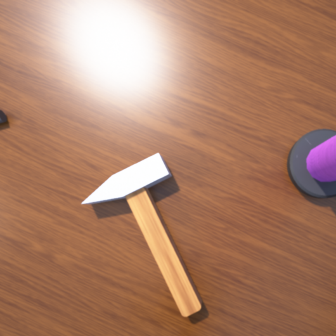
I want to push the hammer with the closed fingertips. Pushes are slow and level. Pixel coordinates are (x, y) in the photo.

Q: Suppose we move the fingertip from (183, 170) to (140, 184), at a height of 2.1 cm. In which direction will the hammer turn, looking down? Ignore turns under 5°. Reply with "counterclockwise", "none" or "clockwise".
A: none
